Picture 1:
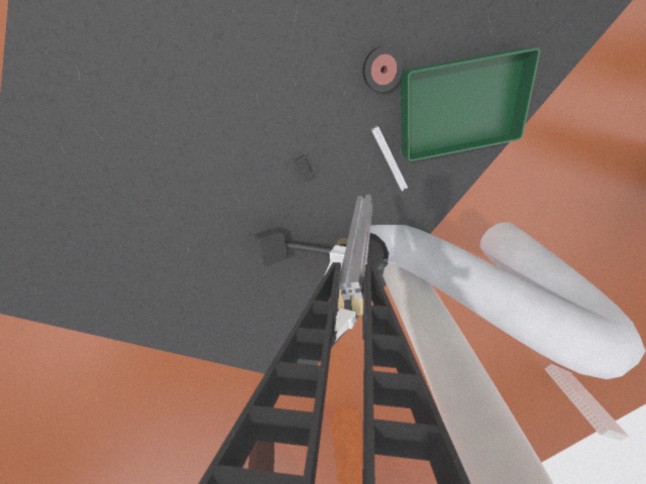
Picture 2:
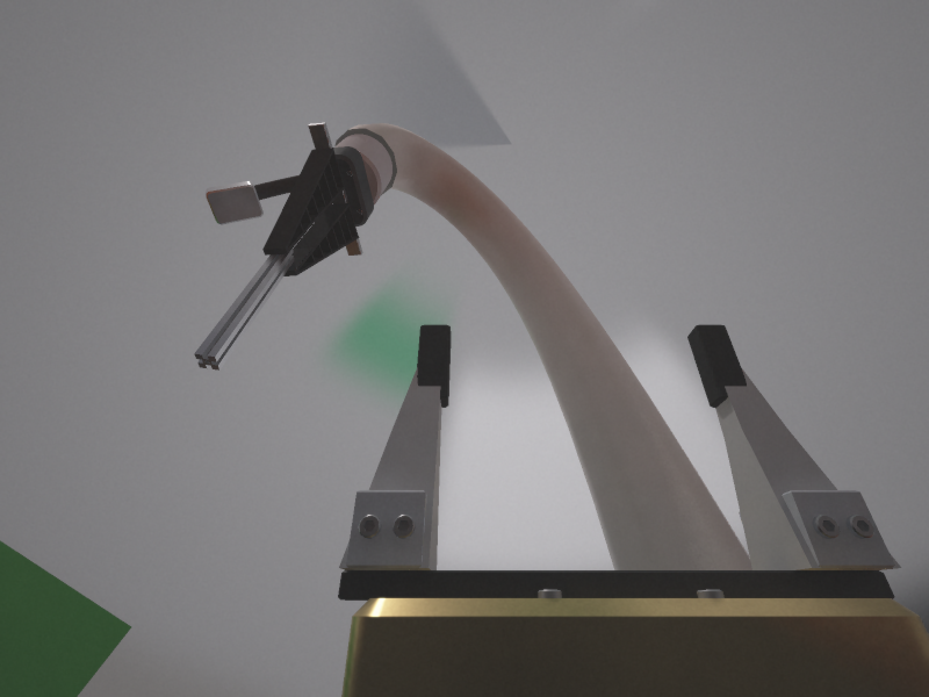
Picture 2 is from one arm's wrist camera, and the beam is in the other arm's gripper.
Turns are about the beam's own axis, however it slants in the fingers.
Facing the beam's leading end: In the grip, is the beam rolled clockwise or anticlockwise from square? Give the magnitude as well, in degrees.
15° clockwise

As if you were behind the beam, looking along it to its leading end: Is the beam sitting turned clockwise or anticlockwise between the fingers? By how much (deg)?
15° anticlockwise

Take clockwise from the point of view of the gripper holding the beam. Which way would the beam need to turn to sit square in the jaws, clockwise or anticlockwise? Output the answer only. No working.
Clockwise

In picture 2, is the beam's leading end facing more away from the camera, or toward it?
Toward
